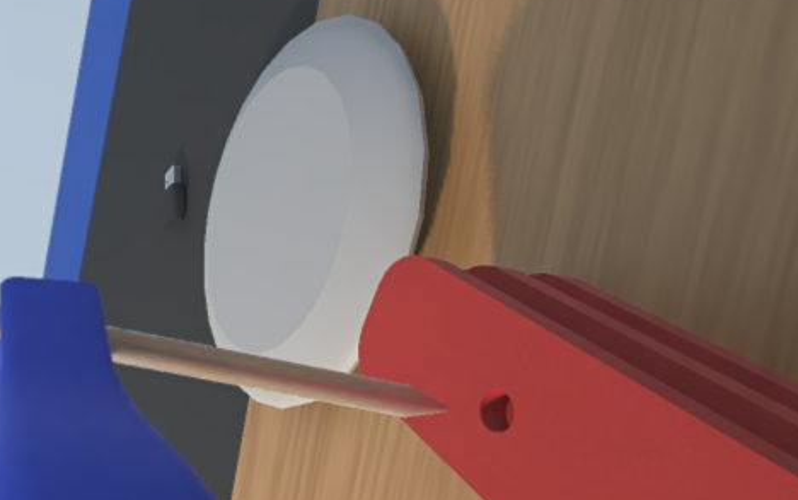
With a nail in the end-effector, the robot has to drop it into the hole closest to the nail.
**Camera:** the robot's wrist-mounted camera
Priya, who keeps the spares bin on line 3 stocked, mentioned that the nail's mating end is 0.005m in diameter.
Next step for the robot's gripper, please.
Tilt the nail's tail end 4° toward the bottom of the picture and 4° away from the viewer, pivoting on its leading end. Shift the nail 2.9 mm away from the viewer. Then push it straight in.
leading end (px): (447, 409)
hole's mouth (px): (496, 411)
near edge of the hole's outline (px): (514, 413)
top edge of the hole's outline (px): (497, 389)
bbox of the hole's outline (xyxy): [479, 389, 514, 432]
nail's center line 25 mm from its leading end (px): (303, 381)
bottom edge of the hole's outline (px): (495, 432)
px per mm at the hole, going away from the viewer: 5.0
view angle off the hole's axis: 49°
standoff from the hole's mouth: 10.8 mm
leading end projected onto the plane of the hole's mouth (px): (511, 416)
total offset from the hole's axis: 2.9 mm
